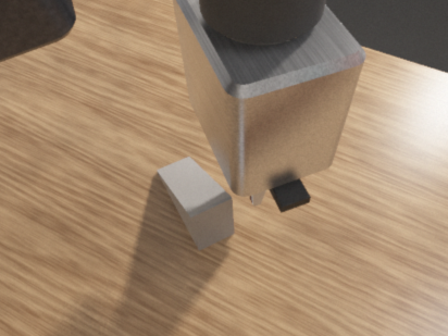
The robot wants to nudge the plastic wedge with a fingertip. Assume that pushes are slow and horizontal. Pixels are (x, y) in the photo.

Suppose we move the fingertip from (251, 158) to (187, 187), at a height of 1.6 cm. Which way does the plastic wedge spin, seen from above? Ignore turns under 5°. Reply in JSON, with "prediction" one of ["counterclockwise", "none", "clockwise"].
{"prediction": "counterclockwise"}
